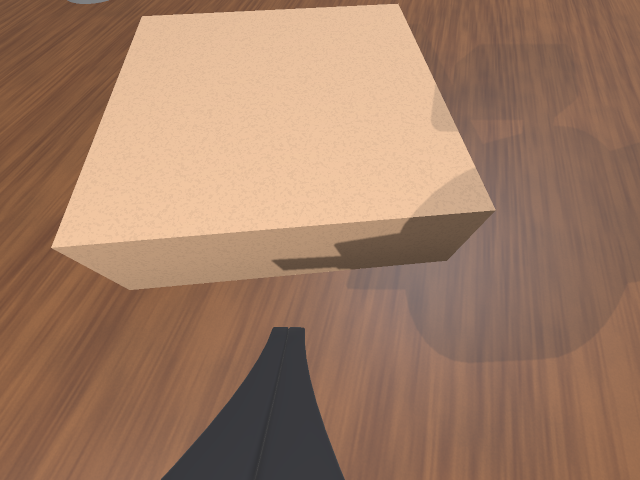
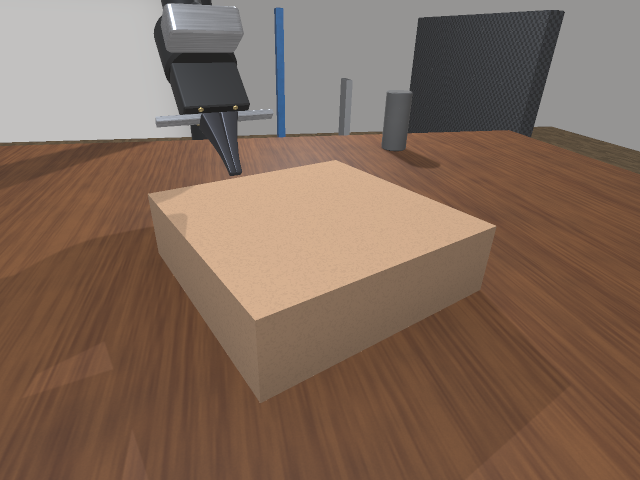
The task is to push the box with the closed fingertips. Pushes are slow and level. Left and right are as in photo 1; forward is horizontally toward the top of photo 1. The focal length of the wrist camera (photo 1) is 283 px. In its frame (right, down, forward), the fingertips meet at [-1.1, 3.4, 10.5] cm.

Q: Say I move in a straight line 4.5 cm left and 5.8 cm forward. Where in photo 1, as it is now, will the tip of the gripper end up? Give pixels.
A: [199, 204]

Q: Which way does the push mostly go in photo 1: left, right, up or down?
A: up

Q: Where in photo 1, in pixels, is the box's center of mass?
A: [281, 128]

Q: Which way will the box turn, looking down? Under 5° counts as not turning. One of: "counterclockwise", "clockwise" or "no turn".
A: clockwise
